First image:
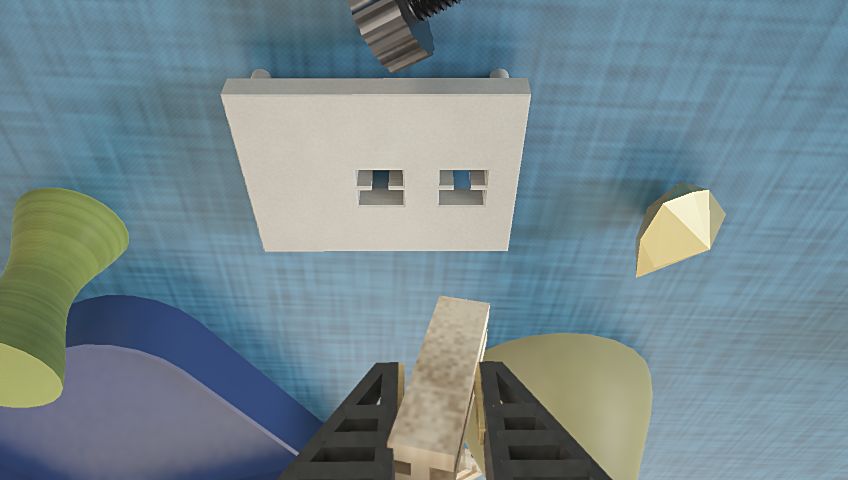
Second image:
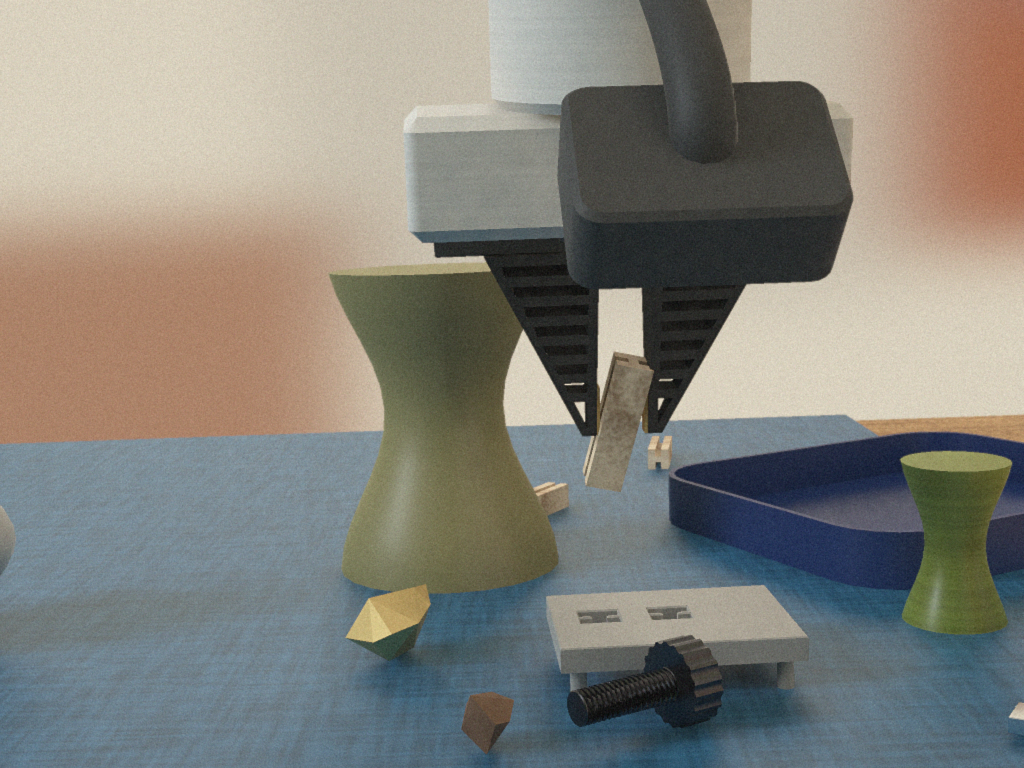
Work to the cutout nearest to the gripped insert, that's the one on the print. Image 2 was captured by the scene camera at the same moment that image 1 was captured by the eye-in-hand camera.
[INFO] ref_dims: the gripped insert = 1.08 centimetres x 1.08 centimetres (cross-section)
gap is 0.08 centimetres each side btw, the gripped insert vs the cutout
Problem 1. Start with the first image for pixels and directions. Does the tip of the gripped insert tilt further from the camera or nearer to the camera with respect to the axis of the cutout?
further
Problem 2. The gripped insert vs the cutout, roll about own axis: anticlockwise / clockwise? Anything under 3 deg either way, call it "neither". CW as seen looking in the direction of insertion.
neither
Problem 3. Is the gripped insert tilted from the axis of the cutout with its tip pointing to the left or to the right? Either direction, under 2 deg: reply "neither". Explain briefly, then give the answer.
Tip at (463, 319)
30 mm back along its center line: (433, 423)
If it were straight, that would be at (471, 452)
The difference has a component of 34.8 px to the left
At about 5.56 px/mm, that's 34.8 / 5.56 = 6.3 mm
Its back end leans asin(6.3 / 30) = 12° that way, so its tip points to the right
=> right
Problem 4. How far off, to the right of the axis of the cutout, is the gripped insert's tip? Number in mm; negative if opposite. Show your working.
Tip at (463, 319), cutout at (462, 189)
Gap along the axis ≈ 42.4 mm
Pushed straight in, it lands at (455, 190)
Its miss has a component of 7.0 px to the left
Scale that way ≈ 3.75 px/mm
Offset = 7.0 / 3.75 = 1.9 mm
=> -1.9
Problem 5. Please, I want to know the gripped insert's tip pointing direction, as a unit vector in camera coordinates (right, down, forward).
[0.23, -0.50, 0.84]
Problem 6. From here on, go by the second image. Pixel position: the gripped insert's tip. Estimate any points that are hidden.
(601, 481)
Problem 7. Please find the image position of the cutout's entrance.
(599, 616)
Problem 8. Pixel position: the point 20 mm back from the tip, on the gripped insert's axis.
(617, 422)
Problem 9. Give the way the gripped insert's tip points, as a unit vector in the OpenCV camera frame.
[-0.21, 0.91, 0.37]
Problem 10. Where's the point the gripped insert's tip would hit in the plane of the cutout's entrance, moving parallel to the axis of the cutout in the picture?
(605, 615)
